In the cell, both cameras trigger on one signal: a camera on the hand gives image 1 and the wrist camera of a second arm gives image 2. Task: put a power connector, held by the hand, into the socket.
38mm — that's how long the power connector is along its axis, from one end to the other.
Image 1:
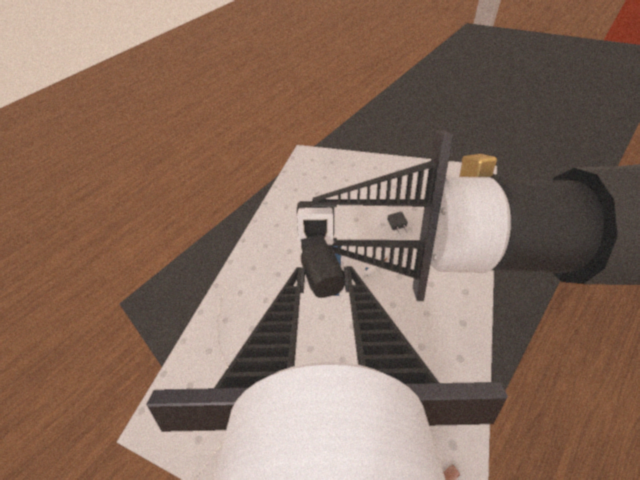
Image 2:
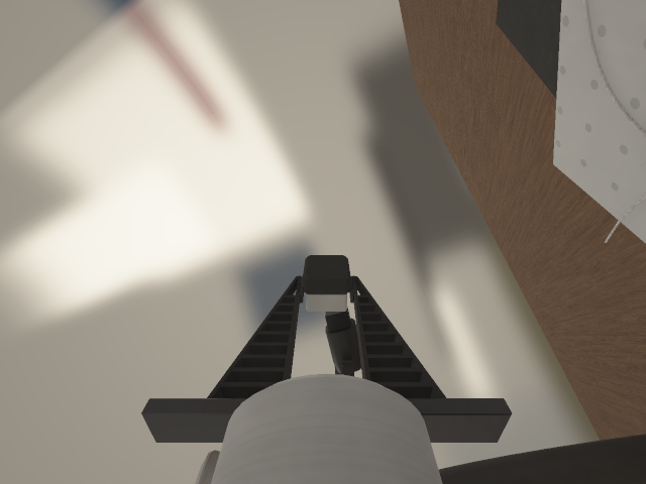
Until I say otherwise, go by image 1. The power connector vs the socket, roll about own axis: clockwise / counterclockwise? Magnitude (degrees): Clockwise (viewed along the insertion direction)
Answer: 0 degrees
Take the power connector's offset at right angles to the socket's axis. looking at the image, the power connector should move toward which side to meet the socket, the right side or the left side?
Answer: the right side
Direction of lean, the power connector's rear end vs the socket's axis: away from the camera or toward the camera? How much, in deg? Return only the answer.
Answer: Away, 13 degrees
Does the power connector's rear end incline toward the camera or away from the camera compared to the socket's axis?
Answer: Away
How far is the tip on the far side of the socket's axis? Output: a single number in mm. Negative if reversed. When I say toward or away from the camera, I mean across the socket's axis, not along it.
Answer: +6.2
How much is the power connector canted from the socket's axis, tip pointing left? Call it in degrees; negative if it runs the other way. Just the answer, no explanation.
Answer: +18
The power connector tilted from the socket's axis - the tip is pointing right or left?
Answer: Left
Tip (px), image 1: [311, 244]
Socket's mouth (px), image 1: [315, 229]
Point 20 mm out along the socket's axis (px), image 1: [315, 243]
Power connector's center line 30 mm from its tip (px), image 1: [325, 277]
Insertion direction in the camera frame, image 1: [-0.01, -0.45, 0.89]
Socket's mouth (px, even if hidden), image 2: [326, 299]
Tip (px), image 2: [336, 309]
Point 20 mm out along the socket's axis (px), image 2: [326, 325]
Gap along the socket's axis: 9.7 mm
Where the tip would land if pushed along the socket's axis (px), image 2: [336, 296]
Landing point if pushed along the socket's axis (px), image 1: [312, 237]
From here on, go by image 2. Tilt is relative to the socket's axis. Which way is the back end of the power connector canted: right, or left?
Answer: It's canted right.
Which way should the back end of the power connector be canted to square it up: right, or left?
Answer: It should be canted left.
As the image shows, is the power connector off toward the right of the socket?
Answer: Yes
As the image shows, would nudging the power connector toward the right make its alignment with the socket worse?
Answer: Yes
